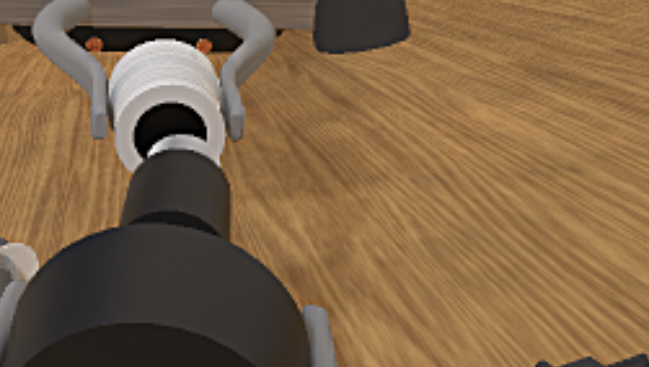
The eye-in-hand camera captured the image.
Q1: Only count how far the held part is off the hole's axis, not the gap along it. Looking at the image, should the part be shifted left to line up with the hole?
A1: Yes
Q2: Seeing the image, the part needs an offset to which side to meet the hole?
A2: The left
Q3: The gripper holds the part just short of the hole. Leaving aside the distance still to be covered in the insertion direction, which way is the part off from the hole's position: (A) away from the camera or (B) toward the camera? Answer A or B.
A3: A
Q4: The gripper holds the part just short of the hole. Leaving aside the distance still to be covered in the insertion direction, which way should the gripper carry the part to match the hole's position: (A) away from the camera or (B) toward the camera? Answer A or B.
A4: B
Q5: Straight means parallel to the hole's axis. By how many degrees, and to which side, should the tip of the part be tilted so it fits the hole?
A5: 8° to the left
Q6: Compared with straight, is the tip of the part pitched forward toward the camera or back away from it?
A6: The tip is pitched back away from the camera.
